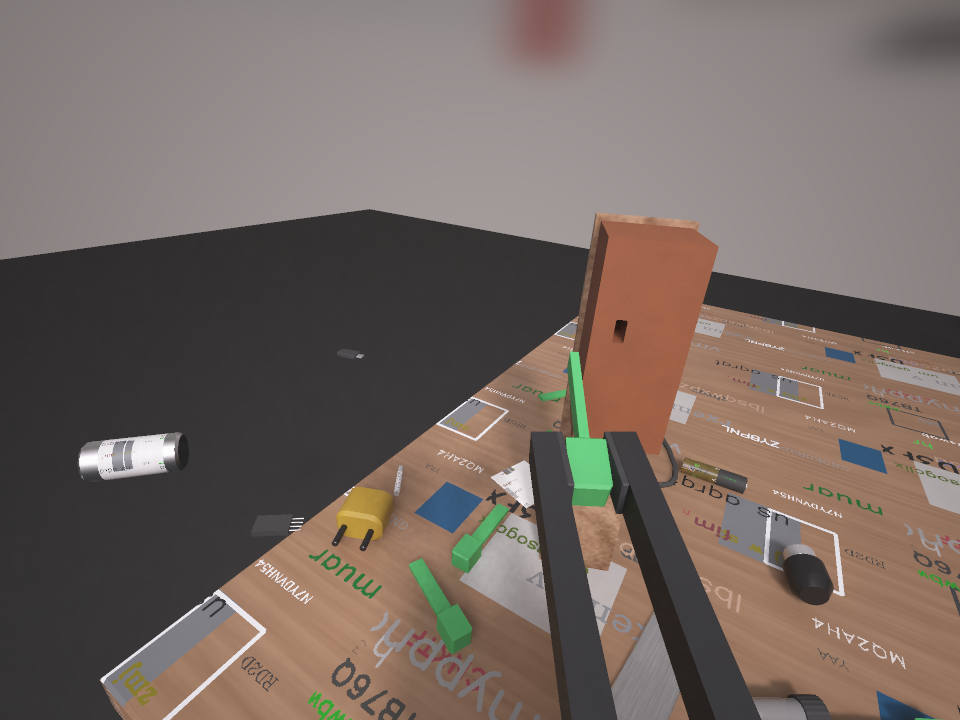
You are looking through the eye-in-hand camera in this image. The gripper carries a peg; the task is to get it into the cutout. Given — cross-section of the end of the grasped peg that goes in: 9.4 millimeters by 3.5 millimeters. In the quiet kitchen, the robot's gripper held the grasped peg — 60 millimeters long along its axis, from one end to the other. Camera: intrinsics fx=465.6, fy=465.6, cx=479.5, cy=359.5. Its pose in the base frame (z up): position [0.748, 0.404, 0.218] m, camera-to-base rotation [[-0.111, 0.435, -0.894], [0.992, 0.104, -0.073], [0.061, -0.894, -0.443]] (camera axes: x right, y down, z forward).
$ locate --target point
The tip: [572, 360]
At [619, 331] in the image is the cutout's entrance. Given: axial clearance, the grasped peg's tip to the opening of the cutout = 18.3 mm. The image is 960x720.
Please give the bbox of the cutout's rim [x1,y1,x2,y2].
[611, 319, 628, 343]
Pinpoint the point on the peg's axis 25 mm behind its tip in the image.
[578, 409]
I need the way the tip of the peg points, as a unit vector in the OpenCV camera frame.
[0.06, -0.72, 0.69]
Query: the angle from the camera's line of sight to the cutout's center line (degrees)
23
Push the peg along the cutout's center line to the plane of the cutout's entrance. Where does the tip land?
[571, 342]
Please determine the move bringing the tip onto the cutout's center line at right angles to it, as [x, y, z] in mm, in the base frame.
[0.8, 19.2, 7.3]
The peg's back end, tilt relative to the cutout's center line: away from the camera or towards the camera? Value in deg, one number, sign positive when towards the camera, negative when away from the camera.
-21
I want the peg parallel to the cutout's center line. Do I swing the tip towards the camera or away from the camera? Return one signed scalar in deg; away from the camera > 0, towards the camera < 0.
+21
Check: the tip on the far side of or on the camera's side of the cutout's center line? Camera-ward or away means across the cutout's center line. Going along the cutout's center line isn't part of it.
Far side
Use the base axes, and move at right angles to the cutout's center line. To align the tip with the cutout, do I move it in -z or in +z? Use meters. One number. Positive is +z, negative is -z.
+0.007
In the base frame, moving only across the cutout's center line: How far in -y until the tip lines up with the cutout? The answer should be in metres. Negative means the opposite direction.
-0.019
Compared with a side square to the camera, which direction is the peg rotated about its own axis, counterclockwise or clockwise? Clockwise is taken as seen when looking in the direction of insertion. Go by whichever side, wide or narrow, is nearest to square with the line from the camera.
Clockwise
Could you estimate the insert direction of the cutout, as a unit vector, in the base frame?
[-1.00, 0.04, 0.00]
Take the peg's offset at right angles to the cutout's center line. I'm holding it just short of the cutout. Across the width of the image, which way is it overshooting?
To the left.
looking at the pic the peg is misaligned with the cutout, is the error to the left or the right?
to the left
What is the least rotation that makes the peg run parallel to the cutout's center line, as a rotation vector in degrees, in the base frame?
[-1, -20, -6]
